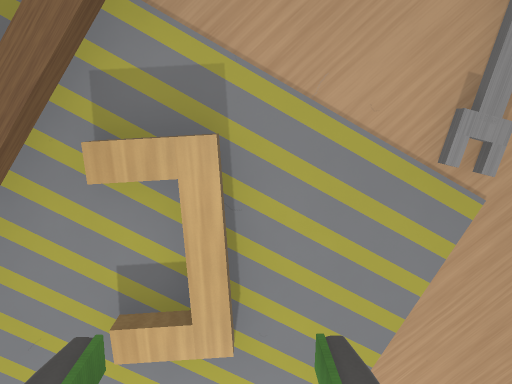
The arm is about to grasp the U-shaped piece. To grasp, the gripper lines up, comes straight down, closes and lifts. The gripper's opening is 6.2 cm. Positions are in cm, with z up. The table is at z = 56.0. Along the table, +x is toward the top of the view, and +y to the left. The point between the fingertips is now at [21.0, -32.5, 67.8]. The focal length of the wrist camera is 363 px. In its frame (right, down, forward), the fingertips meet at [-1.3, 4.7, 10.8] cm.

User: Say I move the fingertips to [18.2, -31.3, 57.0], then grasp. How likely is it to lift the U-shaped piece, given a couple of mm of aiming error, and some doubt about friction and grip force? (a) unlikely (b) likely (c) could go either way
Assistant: b

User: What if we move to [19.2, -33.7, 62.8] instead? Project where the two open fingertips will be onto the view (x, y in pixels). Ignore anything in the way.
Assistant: [178, 316] and [318, 315]

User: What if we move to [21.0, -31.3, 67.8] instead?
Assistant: [61, 352] and [272, 351]

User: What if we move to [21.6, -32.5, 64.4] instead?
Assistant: [137, 284] and [299, 284]
